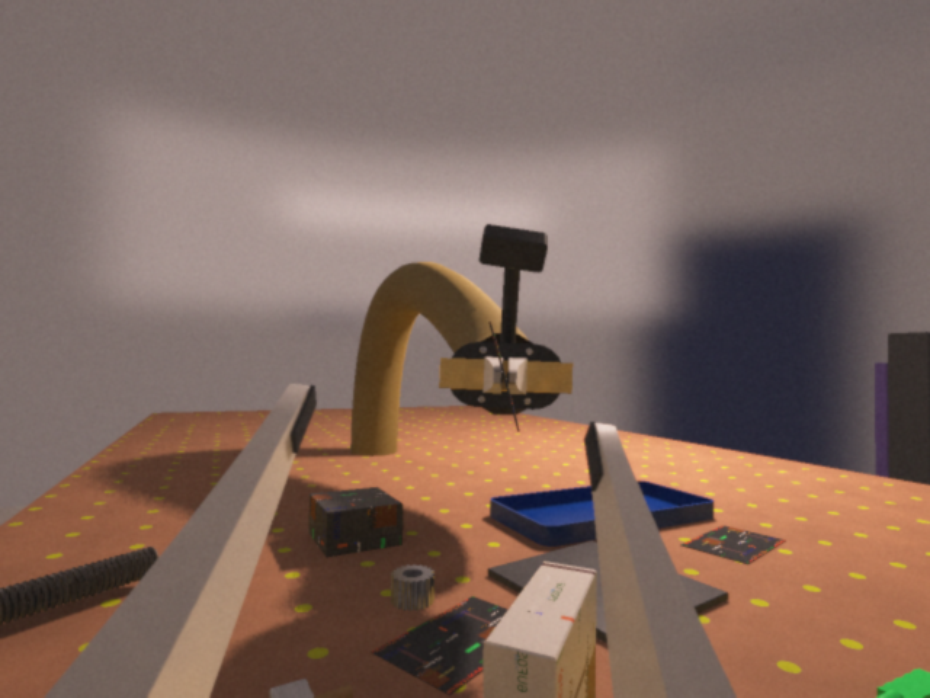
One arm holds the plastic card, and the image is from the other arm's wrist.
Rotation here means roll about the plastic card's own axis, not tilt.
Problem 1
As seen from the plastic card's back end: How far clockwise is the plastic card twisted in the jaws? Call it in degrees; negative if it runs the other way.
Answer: 17
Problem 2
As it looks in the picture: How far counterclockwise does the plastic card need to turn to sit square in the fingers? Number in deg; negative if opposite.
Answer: -17
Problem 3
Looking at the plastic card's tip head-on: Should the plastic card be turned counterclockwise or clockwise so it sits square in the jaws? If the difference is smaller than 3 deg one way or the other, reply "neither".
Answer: clockwise
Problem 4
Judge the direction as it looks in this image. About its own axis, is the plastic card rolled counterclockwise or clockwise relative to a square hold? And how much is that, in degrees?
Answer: counterclockwise, 17 deg
